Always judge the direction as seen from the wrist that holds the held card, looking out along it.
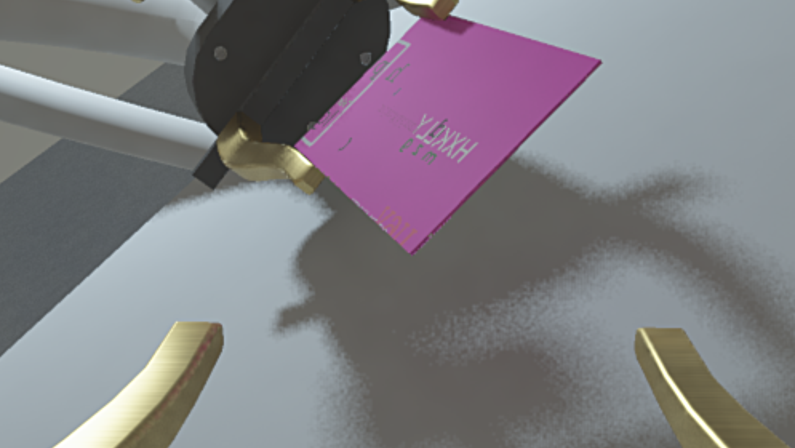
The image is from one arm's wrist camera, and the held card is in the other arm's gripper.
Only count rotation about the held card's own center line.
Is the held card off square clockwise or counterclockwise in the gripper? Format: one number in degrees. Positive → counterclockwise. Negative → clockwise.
+7
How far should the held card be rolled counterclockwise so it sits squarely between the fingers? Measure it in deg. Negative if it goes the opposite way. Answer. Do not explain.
-7
